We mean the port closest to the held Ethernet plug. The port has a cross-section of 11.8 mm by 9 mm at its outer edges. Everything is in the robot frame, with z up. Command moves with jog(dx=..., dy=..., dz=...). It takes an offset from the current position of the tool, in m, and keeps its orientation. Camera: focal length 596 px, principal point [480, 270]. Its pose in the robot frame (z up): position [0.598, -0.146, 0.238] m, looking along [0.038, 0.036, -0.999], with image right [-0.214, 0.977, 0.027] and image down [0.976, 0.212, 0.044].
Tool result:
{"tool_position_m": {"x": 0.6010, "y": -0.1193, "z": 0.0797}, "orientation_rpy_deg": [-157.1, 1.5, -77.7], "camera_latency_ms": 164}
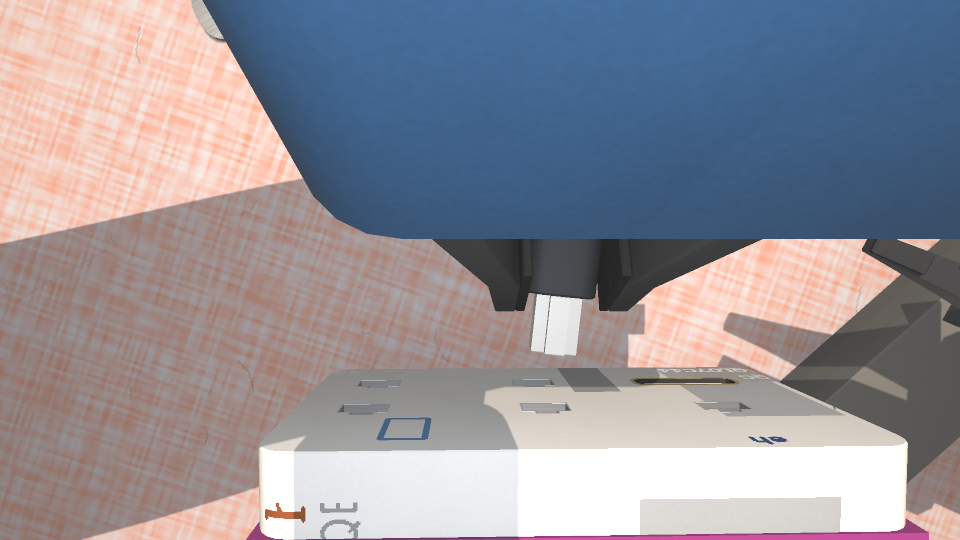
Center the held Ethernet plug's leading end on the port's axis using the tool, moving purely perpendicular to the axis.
jog(dx=0.0004, dy=-0.0018, dz=0.0013)
